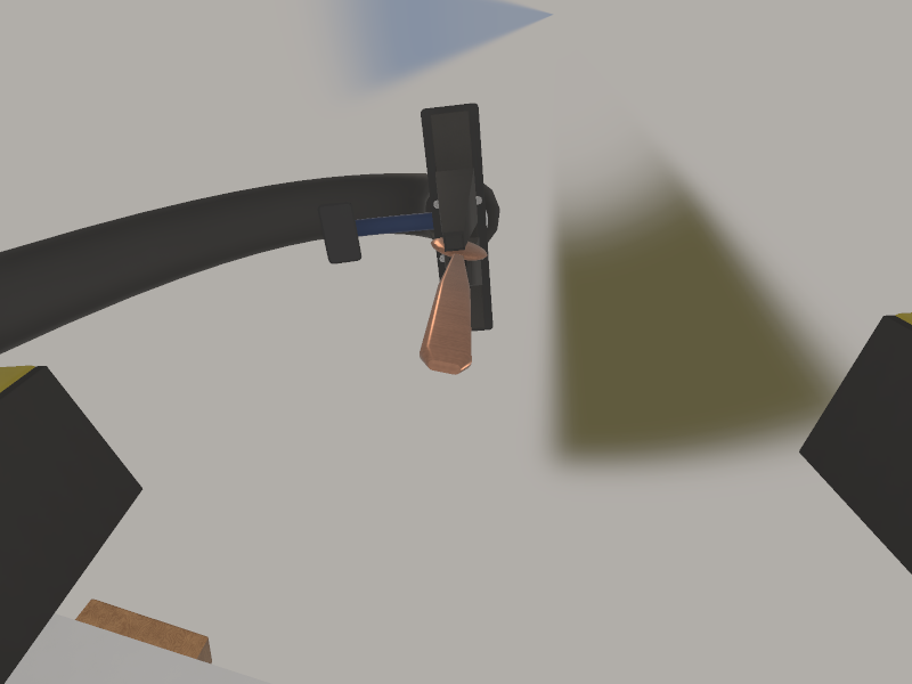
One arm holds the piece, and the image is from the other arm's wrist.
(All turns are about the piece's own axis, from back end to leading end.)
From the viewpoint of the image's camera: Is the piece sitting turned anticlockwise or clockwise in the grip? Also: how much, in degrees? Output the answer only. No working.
17.4 degrees clockwise
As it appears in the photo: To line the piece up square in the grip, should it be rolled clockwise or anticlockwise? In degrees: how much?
17.4 degrees anticlockwise
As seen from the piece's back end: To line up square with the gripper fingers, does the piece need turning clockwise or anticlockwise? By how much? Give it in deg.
17.4 degrees clockwise
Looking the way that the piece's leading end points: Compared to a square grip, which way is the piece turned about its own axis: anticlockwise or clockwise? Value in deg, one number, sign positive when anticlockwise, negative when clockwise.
17.4
